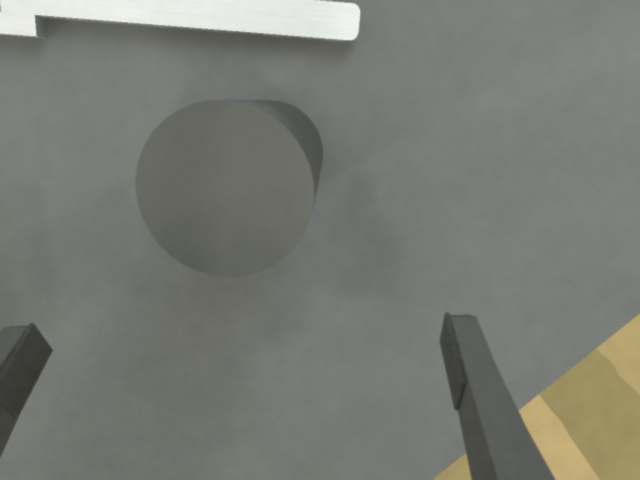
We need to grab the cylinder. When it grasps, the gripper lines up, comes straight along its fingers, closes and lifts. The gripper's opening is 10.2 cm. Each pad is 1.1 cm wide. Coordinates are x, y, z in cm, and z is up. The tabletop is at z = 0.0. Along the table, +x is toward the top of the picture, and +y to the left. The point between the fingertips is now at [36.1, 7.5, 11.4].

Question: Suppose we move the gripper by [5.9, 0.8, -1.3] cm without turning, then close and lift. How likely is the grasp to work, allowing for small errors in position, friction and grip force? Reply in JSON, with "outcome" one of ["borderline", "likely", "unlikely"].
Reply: {"outcome": "unlikely"}
